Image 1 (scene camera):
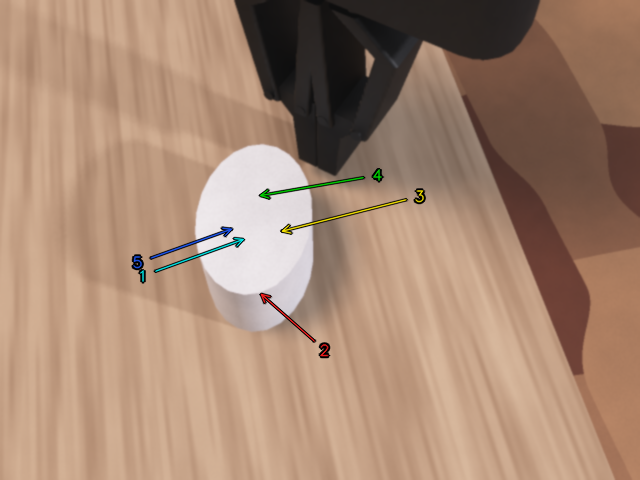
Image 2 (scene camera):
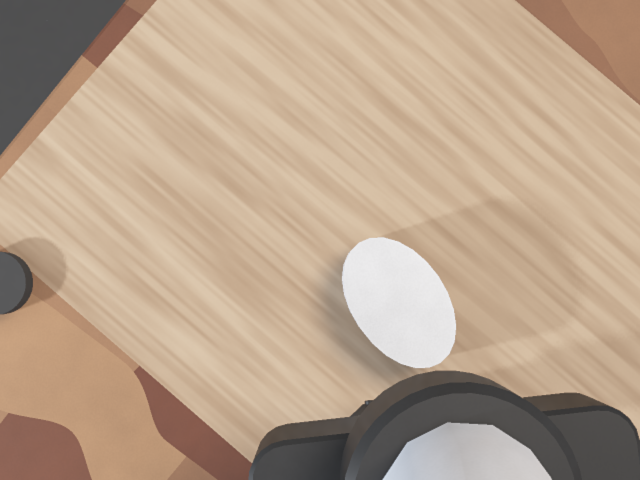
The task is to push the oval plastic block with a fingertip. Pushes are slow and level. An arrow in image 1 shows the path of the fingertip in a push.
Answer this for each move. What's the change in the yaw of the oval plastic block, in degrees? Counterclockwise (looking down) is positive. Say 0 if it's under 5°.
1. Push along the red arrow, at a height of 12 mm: -13
